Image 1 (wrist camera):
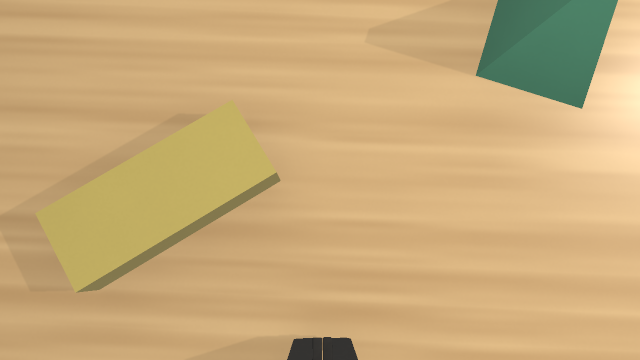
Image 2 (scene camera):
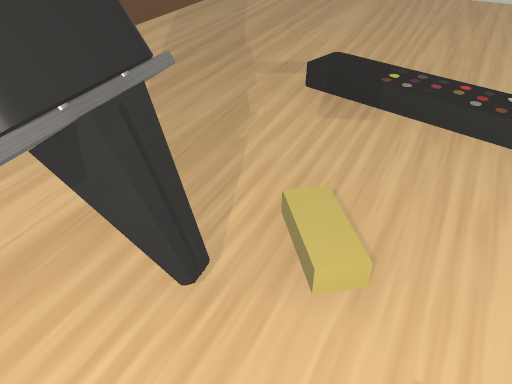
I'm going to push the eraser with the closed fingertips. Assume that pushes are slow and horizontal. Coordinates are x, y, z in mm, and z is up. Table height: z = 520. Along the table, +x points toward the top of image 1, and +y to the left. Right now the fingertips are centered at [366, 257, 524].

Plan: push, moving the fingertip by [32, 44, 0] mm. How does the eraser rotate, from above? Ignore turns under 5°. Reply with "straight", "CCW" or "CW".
CW

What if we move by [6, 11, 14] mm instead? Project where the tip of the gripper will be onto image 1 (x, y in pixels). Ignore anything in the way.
[276, 330]
